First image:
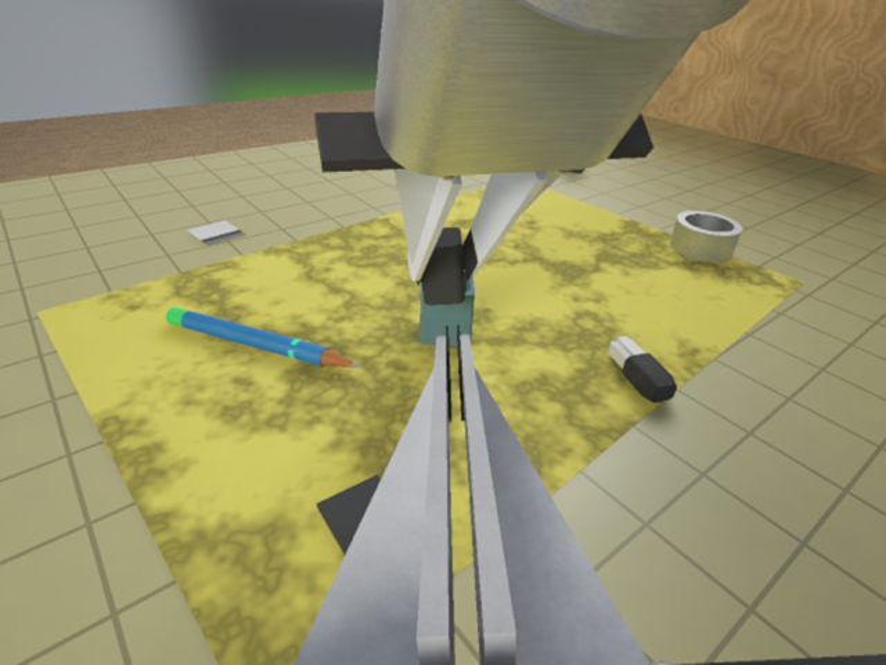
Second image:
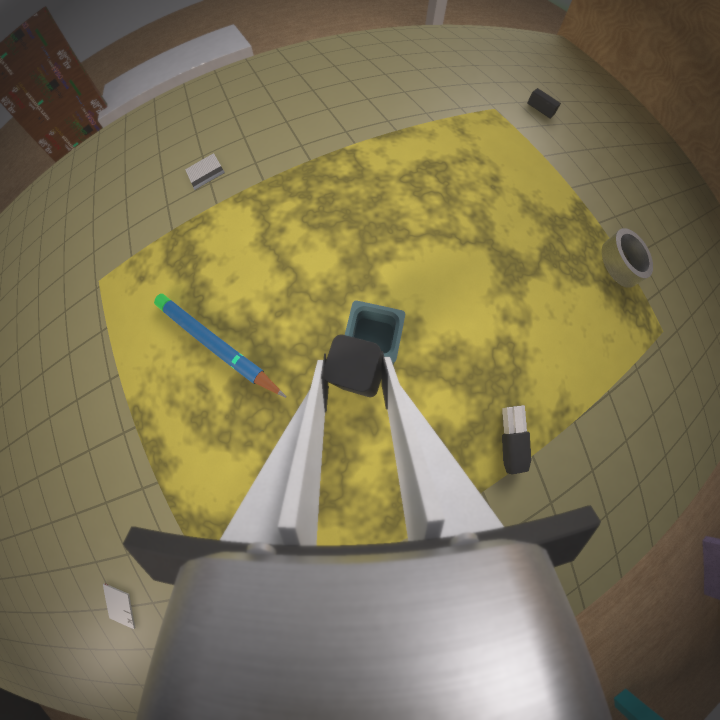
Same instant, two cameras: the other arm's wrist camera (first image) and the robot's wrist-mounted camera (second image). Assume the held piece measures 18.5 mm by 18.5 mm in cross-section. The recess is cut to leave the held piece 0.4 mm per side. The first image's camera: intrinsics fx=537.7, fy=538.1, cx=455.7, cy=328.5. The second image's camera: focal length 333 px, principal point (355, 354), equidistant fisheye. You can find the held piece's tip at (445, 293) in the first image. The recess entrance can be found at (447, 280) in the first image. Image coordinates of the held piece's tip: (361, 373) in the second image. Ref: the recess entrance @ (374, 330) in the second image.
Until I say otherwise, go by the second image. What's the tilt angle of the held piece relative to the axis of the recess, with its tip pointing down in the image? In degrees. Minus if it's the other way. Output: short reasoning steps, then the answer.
Tip at (361, 373)
20 mm back along its center line: (354, 366)
If it were straight, that would be at (362, 365)
The difference has a component of 0.6 px down in the image
At about 2.55 px/mm, that's 0.6 / 2.55 = 0.2 mm
Its rear end leans asin(0.2 / 20) = 1° that way, so its tip points up in the image
So: -1

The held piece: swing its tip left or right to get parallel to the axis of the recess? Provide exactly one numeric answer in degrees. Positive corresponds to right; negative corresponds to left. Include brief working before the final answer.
Tip at (361, 373)
20 mm back along its center line: (354, 366)
If it were straight, that would be at (362, 365)
The difference has a component of 7.7 px left
At about 2.59 px/mm, that's 7.7 / 2.59 = 3.0 mm
Its rear end leans asin(3.0 / 20) = 9° that way, so its tip points right
So: -9

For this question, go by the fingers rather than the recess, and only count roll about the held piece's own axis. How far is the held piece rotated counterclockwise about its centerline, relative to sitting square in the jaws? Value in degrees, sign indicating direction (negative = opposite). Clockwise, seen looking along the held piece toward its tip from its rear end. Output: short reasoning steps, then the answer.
Across its tip, its midline runs from (355, 393) to (367, 353)
Square in the fingers, that would run from (362, 394) to (360, 353)
So it's rolled about 20° clockwise
So: -20

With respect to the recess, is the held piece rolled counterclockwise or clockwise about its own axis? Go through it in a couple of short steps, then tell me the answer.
Across its tip, its midline runs from (355, 393) to (367, 353)
Matched to the recess, that would run from (357, 393) to (365, 353)
So it's rolled about 4° clockwise
So: Clockwise

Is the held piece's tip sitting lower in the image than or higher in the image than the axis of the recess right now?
Lower

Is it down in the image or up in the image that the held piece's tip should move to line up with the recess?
Up
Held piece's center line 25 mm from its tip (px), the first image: (439, 244)
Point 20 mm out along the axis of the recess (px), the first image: (449, 244)
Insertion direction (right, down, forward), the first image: [-0.05, 0.83, 0.56]
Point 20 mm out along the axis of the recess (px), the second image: (376, 317)
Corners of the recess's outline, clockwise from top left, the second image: (358, 307), (397, 316), (389, 354), (349, 345)
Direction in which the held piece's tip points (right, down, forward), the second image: [0.15, 0.20, 0.97]
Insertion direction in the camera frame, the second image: [0.00, 0.21, 0.98]
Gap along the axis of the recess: 5.6 mm
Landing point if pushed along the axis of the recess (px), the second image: (361, 375)
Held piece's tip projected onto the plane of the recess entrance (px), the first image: (445, 304)
